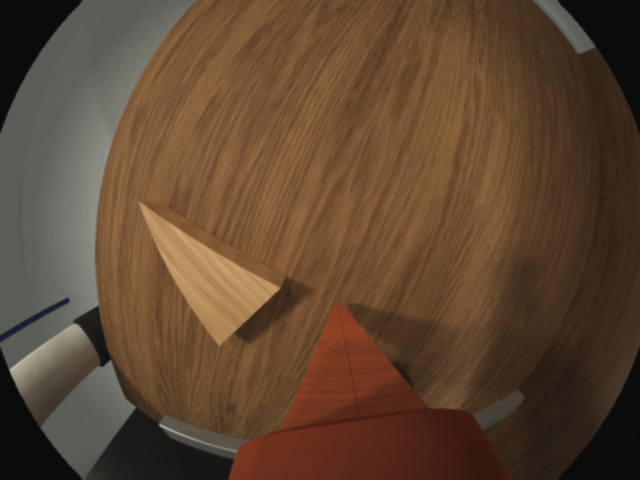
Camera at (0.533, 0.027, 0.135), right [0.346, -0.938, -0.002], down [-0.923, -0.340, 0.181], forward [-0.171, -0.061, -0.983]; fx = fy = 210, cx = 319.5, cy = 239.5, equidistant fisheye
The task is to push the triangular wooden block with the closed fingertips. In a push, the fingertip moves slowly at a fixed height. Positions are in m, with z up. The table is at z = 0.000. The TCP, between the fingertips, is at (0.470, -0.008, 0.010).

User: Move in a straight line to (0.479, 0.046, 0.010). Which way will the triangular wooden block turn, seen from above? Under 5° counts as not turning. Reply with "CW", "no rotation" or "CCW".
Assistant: CCW
